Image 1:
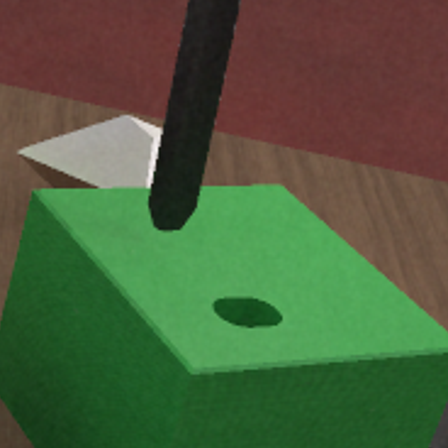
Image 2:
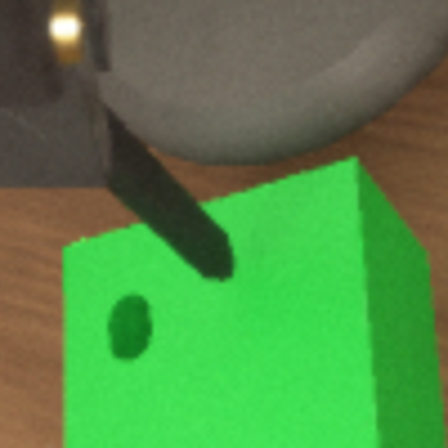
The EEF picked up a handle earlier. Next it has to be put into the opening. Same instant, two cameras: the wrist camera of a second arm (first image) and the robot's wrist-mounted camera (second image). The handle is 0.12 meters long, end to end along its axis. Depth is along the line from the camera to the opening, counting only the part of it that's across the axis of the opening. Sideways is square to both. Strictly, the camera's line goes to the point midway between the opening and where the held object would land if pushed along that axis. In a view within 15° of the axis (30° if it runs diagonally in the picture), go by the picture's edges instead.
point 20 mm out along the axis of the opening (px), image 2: (58, 286)
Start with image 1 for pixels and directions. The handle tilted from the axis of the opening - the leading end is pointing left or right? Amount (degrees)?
4 deg right
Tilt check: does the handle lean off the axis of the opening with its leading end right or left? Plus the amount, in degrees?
4 deg right
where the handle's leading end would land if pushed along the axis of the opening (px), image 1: (161, 246)
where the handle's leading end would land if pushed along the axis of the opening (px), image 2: (236, 275)
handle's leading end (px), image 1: (167, 226)
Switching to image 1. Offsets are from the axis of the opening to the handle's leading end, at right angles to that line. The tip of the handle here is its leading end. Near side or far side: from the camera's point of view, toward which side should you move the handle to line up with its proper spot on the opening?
Near side
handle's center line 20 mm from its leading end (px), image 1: (190, 118)
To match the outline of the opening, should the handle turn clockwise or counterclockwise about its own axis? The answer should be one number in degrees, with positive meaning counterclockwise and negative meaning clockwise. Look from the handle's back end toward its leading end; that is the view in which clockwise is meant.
2
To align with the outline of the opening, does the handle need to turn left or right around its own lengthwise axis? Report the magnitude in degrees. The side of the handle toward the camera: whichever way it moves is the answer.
2 deg right
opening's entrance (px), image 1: (247, 312)
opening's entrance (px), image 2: (129, 327)
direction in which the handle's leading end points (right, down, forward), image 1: [-0.14, 0.89, 0.43]
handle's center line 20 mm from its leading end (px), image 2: (164, 205)
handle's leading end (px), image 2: (225, 266)
